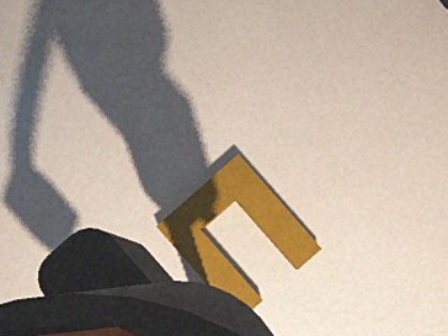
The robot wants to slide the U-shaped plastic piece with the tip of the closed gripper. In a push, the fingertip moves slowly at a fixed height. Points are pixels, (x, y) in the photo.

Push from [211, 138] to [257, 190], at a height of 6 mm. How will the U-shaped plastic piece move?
It slides, and turns clockwise by about 20° (seen from above).
